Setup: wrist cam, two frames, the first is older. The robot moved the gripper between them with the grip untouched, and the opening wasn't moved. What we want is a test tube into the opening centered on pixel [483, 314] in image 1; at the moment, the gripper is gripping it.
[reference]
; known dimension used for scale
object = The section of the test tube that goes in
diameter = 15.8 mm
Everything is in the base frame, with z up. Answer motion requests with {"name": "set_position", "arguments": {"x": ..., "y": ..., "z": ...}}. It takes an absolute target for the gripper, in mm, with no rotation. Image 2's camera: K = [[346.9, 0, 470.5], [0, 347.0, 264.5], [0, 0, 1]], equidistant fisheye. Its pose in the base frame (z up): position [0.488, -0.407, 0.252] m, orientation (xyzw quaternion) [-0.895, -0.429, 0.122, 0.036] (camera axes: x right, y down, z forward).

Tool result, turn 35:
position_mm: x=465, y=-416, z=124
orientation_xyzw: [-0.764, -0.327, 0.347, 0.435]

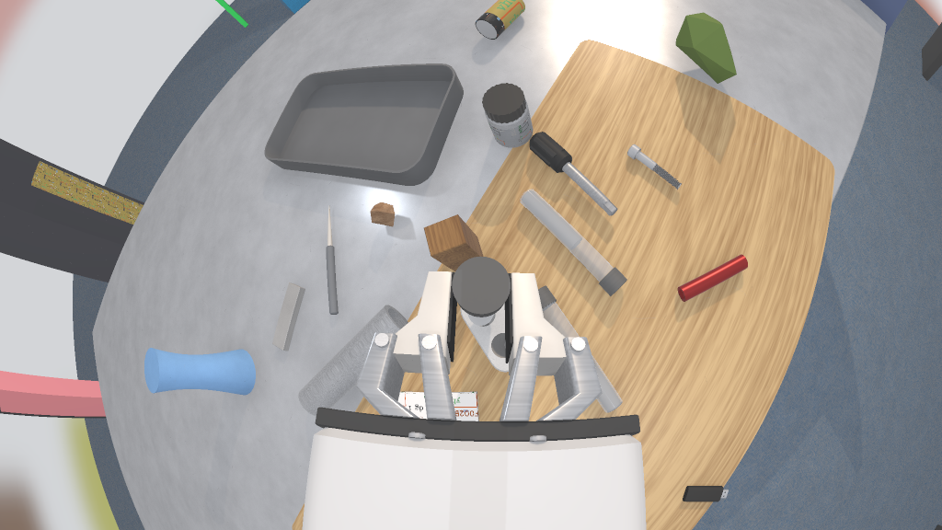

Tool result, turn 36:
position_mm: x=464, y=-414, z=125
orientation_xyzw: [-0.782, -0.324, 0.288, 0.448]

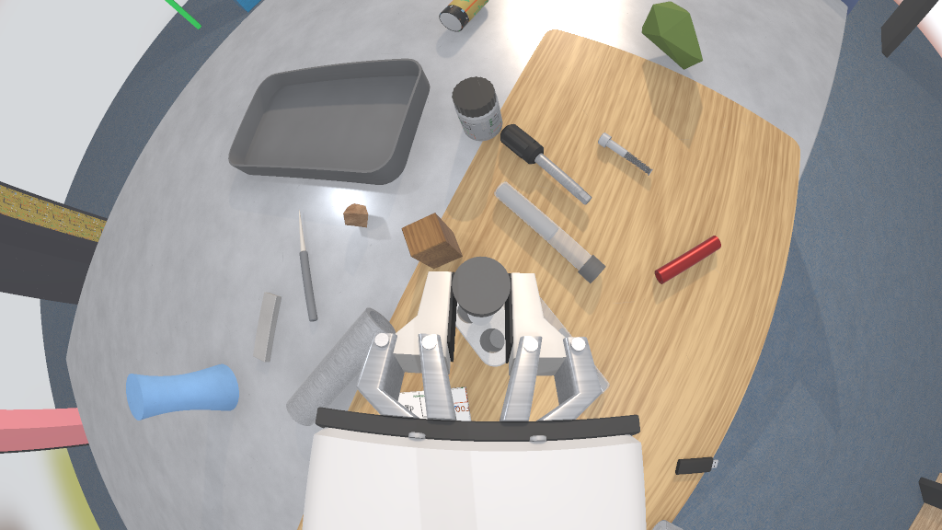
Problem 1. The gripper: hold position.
{"name": "set_position", "arguments": {"x": 464, "y": -414, "z": 125}}
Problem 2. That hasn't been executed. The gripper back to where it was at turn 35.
{"name": "set_position", "arguments": {"x": 465, "y": -416, "z": 124}}
